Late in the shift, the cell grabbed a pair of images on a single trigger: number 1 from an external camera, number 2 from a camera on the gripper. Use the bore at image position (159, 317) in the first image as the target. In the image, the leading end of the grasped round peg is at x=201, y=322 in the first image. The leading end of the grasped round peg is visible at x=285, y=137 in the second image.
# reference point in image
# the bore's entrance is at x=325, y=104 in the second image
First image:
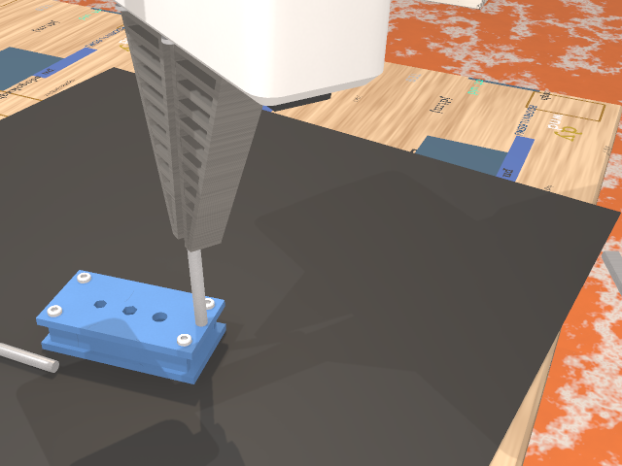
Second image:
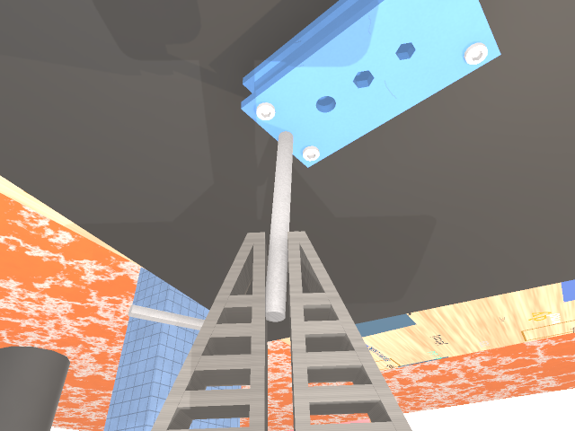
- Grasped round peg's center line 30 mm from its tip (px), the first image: x=195, y=267
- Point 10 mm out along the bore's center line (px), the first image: x=157, y=298
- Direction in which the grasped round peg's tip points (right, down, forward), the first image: [-0.01, 0.77, 0.63]
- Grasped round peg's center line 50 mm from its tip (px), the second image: x=277, y=259
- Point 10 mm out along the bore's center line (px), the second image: x=329, y=125
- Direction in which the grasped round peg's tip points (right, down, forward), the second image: [0.04, -0.75, 0.66]
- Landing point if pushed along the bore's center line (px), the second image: x=285, y=136
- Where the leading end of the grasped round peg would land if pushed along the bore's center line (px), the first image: x=201, y=323
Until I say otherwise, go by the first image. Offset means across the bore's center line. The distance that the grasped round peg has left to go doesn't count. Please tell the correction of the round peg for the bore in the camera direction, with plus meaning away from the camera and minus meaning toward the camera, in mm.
+6.5 mm
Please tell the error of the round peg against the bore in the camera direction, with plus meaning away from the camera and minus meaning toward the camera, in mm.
-6.5 mm
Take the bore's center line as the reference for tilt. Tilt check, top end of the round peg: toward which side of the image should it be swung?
Right
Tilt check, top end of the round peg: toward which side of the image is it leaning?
Left
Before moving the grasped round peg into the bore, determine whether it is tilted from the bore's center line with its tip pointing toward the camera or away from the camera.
Away
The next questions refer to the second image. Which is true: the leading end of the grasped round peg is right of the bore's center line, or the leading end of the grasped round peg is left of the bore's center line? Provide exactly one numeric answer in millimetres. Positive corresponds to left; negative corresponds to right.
+13.9
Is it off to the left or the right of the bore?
left
